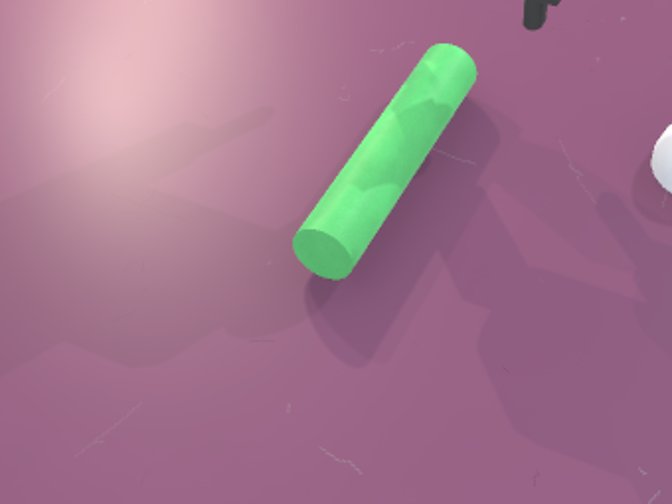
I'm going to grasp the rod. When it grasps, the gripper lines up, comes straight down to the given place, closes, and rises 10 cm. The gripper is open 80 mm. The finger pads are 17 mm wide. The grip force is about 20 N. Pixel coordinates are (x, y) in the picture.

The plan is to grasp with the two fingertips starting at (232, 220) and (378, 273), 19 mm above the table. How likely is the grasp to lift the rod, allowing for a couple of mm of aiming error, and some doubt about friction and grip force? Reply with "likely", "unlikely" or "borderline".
borderline
